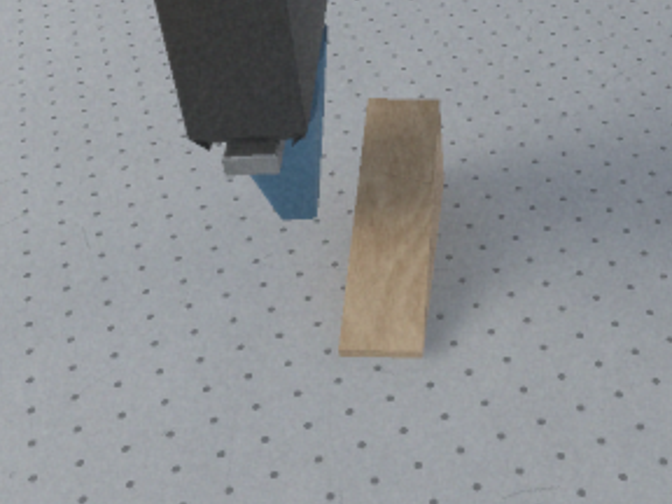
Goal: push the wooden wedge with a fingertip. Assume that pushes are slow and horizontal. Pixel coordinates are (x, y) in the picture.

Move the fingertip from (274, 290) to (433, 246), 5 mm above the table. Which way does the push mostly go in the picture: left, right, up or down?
right

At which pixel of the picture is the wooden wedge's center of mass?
(398, 207)

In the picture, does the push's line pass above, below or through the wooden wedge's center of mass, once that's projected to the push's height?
Below it

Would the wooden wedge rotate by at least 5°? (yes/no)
yes
